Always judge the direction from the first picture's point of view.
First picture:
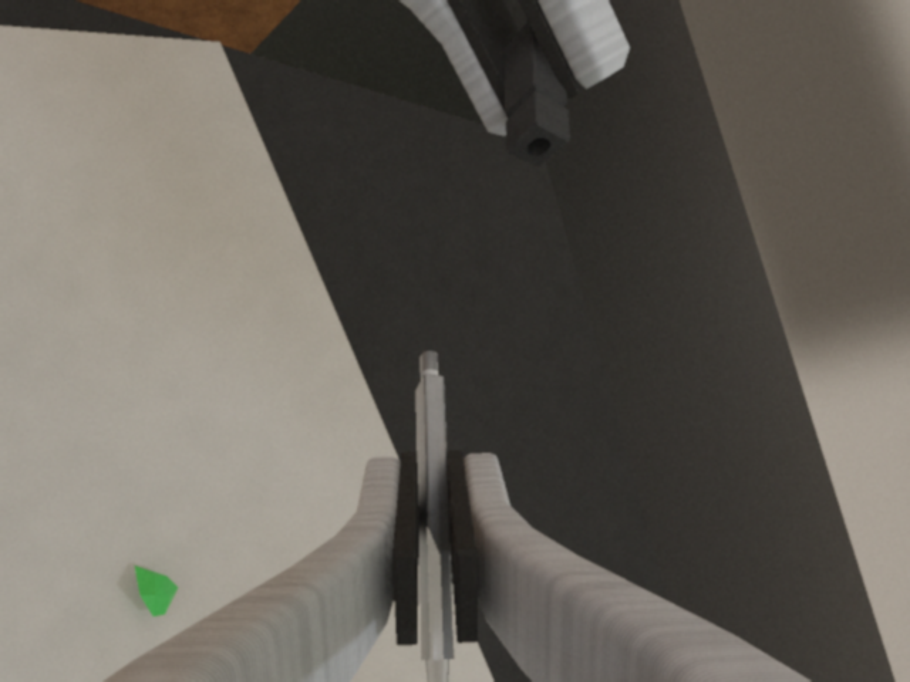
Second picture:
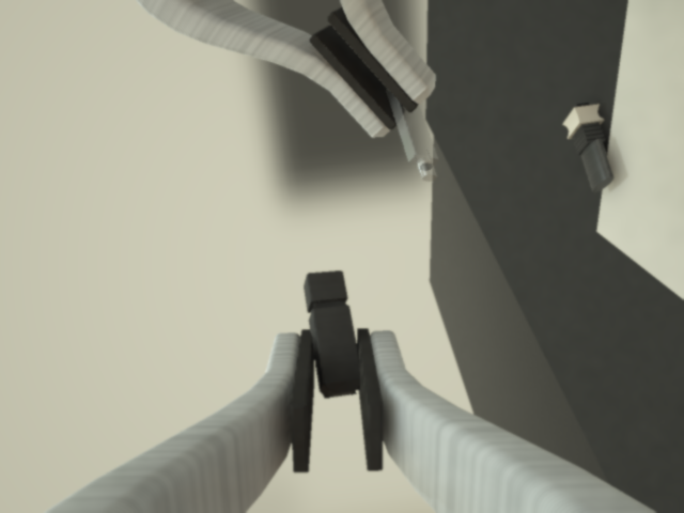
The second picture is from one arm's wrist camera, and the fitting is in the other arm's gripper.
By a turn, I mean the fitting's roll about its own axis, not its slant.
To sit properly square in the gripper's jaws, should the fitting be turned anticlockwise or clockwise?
anticlockwise
